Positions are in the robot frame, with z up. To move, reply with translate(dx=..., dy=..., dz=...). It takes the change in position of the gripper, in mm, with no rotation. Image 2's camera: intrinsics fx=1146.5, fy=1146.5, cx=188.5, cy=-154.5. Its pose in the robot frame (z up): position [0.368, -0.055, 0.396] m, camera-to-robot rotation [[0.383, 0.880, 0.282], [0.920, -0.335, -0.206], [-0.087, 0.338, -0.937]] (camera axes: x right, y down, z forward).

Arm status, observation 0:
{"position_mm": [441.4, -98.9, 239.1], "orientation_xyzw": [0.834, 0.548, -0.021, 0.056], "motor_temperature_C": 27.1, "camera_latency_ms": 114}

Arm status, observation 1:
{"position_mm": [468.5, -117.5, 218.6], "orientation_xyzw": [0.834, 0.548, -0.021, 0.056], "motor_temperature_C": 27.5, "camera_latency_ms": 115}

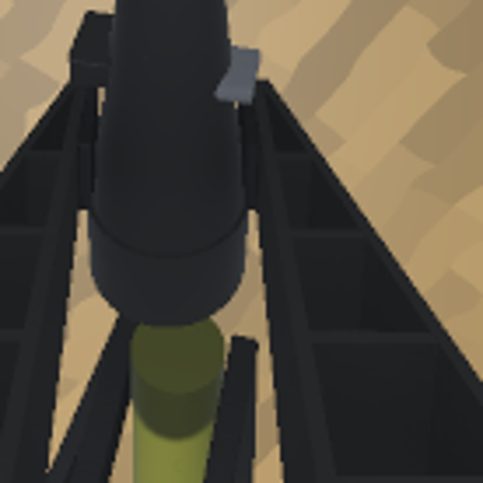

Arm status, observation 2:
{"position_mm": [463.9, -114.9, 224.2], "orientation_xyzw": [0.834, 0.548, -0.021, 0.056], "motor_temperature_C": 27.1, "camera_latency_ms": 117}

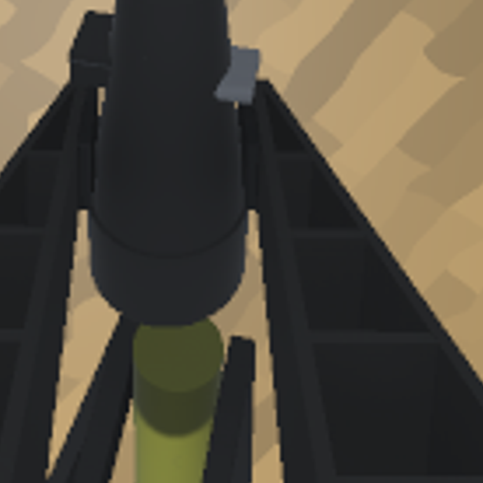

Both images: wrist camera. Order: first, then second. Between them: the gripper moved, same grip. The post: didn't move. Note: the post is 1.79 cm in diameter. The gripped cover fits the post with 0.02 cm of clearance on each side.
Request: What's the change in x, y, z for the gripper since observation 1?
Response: [-4.6, 2.6, 5.6]

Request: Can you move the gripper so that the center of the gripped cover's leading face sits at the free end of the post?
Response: translate(dx=26.0, dy=-9.6, dz=-7.6)
